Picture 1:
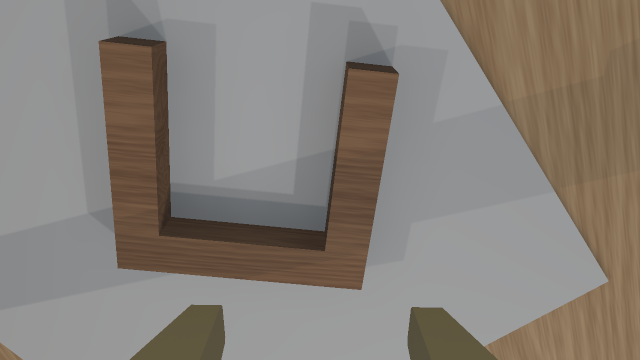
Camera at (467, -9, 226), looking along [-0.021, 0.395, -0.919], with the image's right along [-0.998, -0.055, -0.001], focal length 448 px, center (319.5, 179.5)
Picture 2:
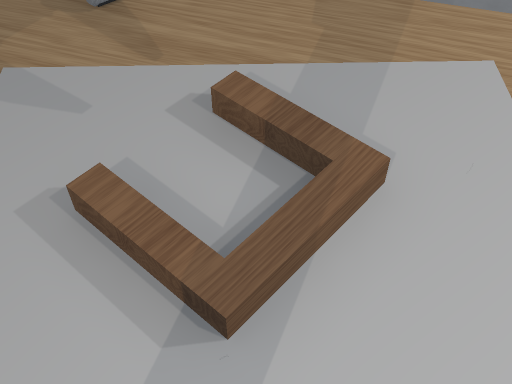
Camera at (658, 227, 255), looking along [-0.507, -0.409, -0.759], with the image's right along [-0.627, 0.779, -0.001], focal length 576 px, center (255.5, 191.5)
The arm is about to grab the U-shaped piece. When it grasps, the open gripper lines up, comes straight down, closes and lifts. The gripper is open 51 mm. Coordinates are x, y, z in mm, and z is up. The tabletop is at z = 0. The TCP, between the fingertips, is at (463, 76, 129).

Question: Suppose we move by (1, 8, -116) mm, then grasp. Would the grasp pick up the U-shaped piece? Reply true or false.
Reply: false
